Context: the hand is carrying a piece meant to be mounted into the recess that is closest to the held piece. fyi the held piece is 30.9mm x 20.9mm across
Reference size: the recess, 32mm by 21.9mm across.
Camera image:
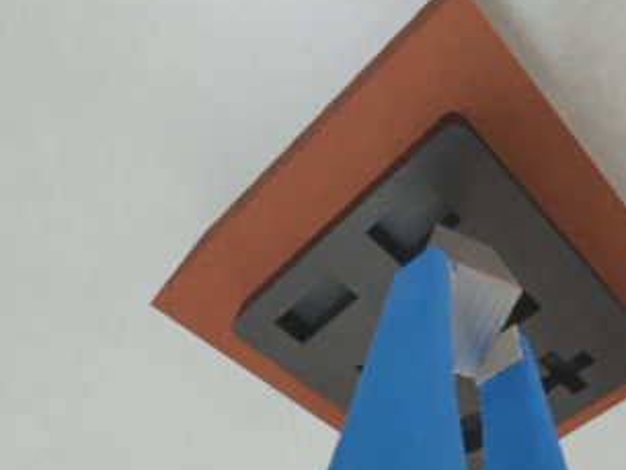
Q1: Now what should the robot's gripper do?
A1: Swing the piece's back end 6° left and 10° farther from the camera, pivoting on its leading end. Turn it 23° clockwise, as seen from its back end. Move the piece 11.4 mm left and 4.0 mm closer to the camera. Then push it straight in.
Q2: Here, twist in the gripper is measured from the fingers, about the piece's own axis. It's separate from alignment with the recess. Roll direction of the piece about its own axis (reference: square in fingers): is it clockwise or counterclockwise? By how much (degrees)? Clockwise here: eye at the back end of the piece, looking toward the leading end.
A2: Counterclockwise, 24°
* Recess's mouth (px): [413, 226]
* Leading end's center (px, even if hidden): [445, 274]
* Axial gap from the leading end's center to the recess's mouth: 31.5 mm
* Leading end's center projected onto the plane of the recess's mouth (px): [442, 235]
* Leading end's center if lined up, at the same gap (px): [412, 264]
